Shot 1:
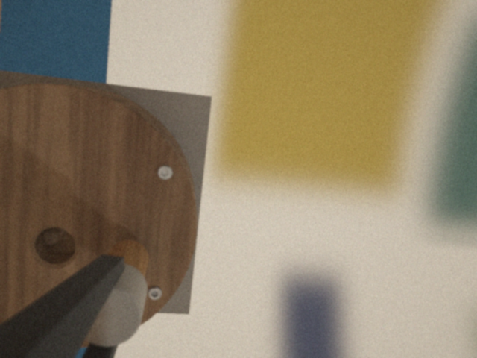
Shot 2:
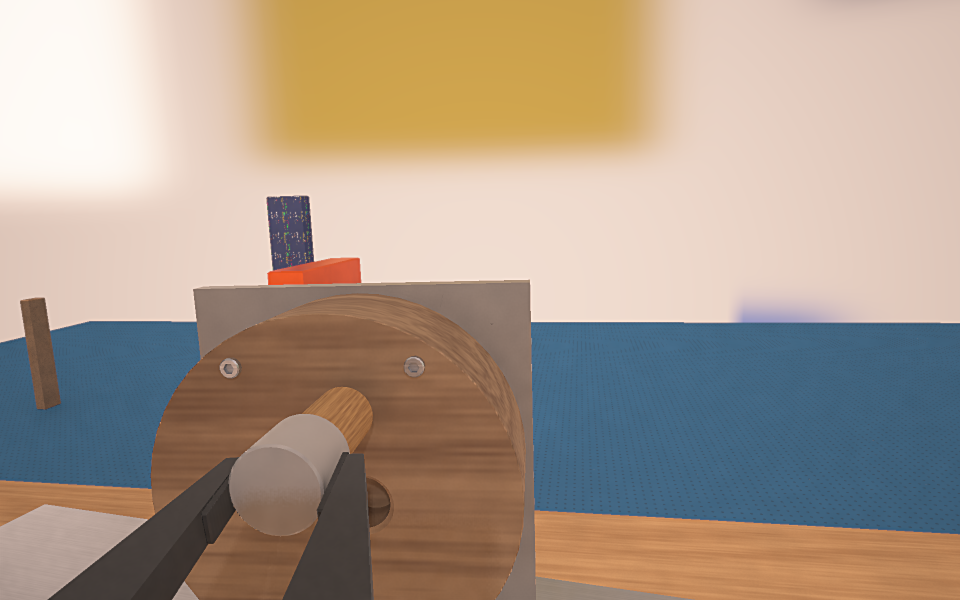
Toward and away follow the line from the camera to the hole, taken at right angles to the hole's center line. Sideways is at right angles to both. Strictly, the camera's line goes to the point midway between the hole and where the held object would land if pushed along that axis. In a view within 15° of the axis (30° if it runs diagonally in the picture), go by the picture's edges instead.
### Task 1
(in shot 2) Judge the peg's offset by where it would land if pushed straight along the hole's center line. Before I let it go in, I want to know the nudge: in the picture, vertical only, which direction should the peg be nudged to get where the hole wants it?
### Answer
Down
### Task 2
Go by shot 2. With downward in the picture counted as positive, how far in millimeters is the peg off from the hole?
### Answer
-31 mm
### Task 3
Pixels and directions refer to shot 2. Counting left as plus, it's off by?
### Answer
2 mm
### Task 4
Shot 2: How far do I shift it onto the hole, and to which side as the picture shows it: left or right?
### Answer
2 mm to the right
